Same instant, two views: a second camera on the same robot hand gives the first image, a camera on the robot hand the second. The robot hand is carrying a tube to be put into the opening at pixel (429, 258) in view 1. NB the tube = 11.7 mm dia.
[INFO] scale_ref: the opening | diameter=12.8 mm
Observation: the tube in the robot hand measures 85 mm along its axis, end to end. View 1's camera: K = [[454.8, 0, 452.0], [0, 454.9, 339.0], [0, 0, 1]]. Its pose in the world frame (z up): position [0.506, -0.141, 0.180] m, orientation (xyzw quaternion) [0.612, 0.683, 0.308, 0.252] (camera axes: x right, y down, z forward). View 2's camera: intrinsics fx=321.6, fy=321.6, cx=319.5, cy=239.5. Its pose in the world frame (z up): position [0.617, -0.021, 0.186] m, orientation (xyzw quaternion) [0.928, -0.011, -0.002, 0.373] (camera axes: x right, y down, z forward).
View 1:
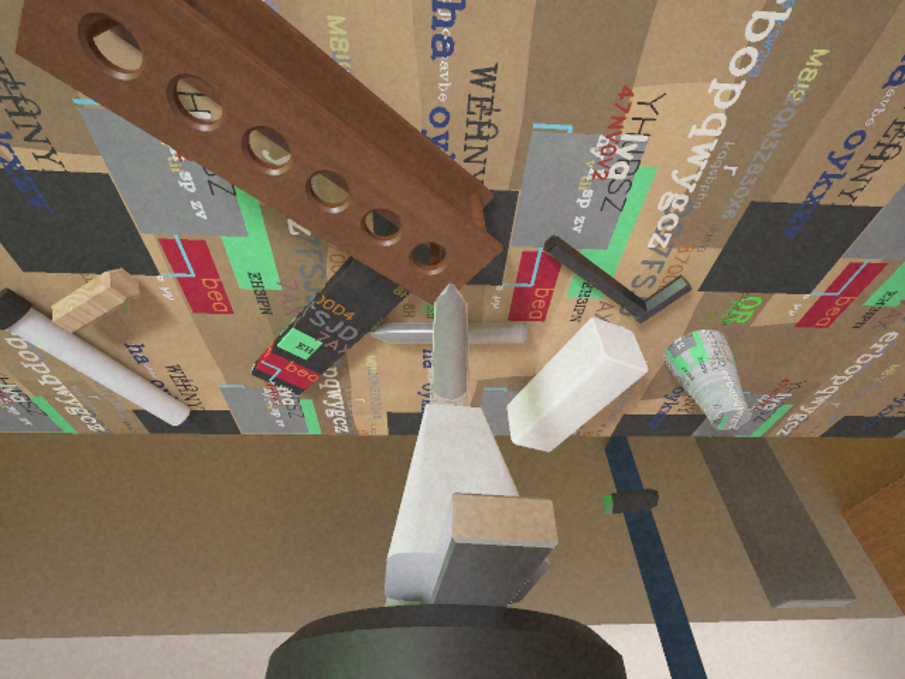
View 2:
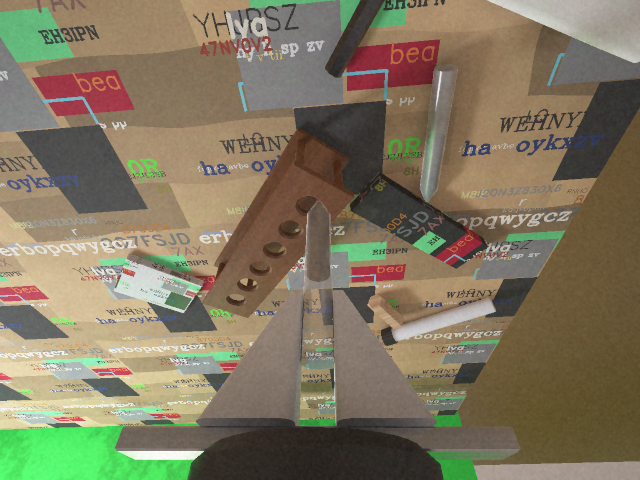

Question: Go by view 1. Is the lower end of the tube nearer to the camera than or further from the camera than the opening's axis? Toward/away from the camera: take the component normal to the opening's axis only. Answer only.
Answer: Further
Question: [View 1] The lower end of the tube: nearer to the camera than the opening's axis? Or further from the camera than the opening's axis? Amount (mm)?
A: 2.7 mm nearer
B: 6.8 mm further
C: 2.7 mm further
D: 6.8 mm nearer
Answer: B
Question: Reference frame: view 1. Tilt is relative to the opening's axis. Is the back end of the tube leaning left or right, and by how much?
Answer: Left, 2°
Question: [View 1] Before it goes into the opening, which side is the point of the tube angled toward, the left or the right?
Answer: It's angled toward the right.
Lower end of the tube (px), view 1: [451, 286]
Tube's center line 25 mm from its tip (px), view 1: [450, 334]
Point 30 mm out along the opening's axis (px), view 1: [429, 314]
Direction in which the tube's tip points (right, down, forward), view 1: [0.00, -0.72, 0.69]
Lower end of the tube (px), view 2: [318, 202]
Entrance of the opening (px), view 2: [309, 206]
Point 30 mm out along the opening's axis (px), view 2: [307, 243]
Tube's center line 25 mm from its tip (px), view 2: [318, 236]
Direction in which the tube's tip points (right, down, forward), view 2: [0.00, -0.72, 0.69]
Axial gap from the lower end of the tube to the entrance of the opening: 8.0 mm
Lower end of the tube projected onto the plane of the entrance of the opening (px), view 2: [318, 193]
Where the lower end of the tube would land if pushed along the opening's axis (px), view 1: [450, 273]
